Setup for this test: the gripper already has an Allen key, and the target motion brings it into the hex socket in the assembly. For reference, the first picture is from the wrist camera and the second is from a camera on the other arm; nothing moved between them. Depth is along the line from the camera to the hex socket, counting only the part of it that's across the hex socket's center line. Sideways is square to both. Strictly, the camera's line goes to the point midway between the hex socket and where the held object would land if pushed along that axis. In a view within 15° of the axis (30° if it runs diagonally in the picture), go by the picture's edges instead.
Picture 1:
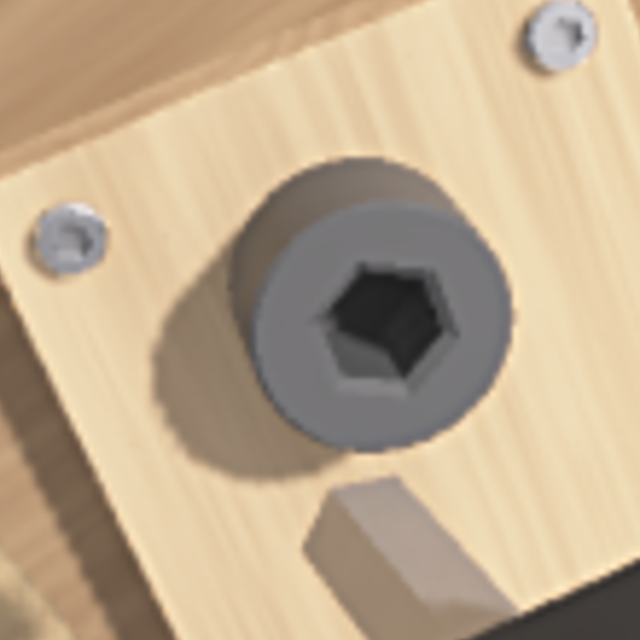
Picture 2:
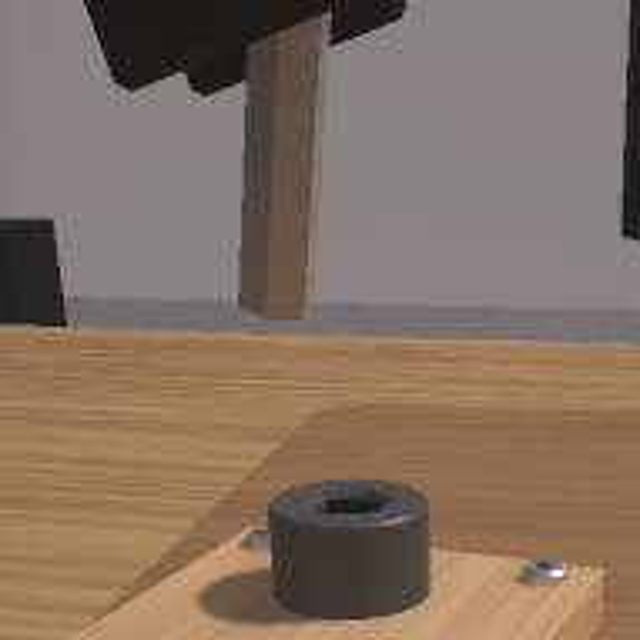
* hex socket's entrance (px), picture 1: (384, 331)
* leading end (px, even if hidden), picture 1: (364, 533)
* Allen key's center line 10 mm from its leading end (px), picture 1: (425, 608)
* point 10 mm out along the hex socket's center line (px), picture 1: (417, 388)
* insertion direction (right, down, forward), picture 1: [-0.29, -0.43, 0.85]
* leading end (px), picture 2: (275, 312)
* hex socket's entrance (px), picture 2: (348, 500)
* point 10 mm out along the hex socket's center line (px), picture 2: (345, 410)
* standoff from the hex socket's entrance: 20 mm
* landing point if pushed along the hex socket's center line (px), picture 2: (286, 500)
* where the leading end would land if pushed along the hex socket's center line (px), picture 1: (303, 397)
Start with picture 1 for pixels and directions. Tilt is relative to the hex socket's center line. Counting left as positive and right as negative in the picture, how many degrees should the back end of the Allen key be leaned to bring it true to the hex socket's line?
8°
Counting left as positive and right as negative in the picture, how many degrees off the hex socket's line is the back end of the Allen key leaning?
-8°
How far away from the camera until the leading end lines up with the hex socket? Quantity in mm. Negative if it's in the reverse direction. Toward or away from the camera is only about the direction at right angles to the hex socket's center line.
-2
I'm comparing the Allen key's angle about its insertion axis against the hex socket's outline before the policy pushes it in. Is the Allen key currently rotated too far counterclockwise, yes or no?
Yes.
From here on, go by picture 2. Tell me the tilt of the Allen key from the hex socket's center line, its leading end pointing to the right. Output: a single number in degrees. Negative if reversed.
-6
